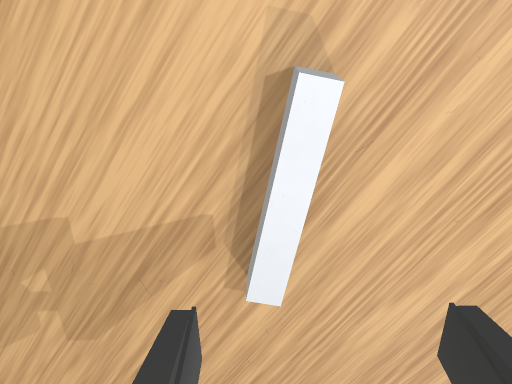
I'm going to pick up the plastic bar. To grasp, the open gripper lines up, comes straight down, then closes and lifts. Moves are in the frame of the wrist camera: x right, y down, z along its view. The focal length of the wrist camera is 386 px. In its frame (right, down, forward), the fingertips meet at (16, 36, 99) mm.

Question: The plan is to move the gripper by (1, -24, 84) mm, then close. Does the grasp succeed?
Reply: No

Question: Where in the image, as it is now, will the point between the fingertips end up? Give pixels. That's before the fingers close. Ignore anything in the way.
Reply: (293, 215)

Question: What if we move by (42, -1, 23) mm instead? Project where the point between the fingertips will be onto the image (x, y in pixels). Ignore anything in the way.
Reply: (441, 303)

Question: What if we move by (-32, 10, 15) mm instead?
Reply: (204, 345)
